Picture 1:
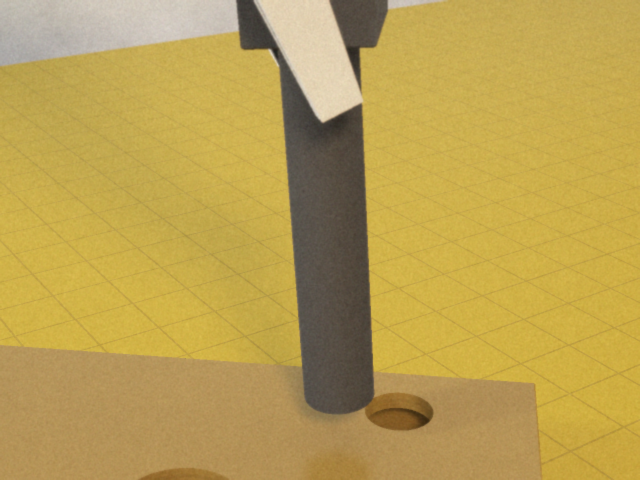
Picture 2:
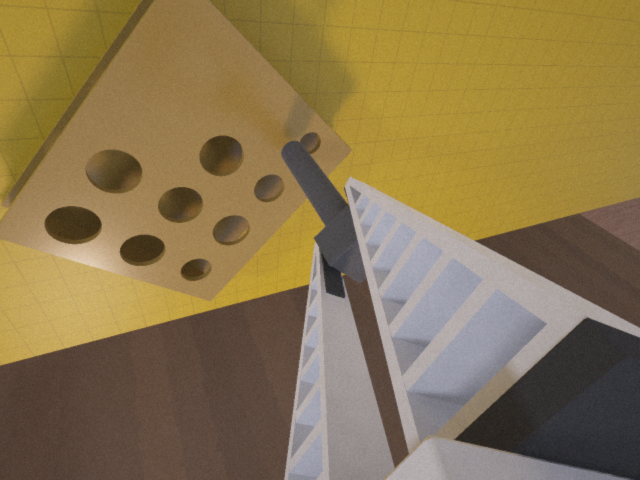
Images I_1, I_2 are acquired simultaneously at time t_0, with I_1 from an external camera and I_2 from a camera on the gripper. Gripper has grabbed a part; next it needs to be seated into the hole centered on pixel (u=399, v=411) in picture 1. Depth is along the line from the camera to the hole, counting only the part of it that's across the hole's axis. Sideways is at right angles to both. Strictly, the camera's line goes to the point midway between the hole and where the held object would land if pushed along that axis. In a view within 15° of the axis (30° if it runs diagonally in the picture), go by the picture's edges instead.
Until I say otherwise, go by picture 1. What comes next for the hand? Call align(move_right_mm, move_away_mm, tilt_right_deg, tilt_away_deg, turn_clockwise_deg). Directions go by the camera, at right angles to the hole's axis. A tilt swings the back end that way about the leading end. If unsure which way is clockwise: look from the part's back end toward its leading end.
align(13.0, 9.3, 3, 2, 0)

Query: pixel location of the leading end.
(339, 393)

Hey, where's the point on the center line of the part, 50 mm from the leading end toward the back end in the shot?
(326, 176)

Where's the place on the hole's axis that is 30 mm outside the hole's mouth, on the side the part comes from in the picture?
(402, 290)

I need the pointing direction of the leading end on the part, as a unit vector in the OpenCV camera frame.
[0.06, 0.90, 0.44]

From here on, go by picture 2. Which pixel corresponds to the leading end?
(292, 152)

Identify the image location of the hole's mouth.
(310, 143)

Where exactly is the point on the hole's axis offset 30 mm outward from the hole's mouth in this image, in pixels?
(330, 165)

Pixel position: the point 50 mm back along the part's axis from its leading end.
(323, 196)

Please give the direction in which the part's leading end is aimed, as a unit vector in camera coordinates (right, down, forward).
[-0.37, -0.62, 0.69]

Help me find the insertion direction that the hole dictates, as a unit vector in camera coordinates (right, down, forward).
[-0.43, -0.61, 0.66]

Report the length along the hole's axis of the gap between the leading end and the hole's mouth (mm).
9.9 mm

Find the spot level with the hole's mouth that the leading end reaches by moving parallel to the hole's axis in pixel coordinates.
(287, 145)

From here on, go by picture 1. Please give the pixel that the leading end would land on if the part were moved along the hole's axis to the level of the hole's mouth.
(339, 433)

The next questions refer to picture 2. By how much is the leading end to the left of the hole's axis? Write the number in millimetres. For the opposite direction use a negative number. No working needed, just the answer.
11.5

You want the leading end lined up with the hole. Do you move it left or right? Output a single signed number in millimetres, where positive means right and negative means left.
11.5

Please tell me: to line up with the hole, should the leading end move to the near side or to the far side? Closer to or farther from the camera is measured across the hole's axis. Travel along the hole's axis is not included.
Far side

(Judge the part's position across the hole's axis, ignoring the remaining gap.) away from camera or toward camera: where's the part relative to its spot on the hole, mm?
toward camera, 11.1 mm
